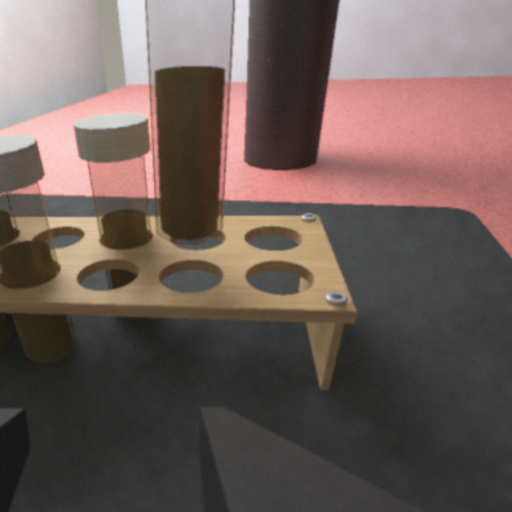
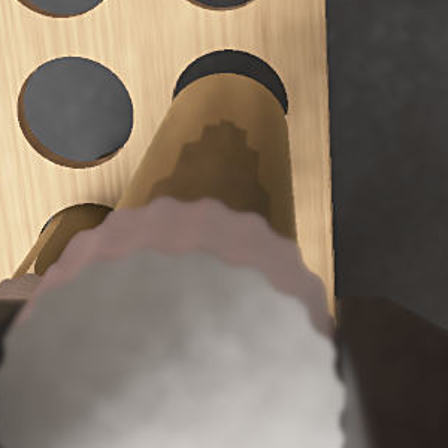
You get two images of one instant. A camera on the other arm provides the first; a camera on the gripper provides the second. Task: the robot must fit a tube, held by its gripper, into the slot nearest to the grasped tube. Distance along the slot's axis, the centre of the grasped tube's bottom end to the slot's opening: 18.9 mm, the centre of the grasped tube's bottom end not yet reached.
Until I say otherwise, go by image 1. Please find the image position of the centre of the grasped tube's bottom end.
[189, 230]
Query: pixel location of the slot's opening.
[190, 275]
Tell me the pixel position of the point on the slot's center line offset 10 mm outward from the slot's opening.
[190, 252]
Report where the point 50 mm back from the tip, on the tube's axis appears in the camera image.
[189, 69]
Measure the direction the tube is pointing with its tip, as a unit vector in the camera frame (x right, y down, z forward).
[0.03, 0.80, 0.60]
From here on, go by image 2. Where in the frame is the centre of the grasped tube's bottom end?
[226, 133]
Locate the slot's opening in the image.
[229, 106]
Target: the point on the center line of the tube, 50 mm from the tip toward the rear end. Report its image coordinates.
[206, 232]
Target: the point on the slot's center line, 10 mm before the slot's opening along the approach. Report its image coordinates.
[226, 120]
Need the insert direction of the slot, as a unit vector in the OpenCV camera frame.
[0.00, -0.26, 0.96]
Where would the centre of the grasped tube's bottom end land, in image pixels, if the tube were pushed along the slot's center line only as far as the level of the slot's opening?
[232, 106]
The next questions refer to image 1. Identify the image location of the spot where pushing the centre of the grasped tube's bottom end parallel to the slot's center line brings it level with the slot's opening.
[190, 276]
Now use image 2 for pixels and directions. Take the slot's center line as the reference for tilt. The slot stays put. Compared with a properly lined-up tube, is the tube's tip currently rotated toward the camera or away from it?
The tip is rotated 2° away from the camera.
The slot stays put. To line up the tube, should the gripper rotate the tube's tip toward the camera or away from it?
Rotate the tip 2° toward the camera.
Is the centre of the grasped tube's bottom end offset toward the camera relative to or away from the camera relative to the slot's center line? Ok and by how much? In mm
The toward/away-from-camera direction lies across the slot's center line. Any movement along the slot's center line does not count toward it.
toward, 0.2 mm
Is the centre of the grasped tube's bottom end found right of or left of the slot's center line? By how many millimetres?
right, 0.6 mm
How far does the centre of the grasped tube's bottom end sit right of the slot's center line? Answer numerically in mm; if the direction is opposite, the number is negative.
0.6
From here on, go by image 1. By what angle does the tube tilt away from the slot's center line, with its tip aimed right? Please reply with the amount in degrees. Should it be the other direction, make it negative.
-2
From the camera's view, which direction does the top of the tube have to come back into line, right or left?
Left
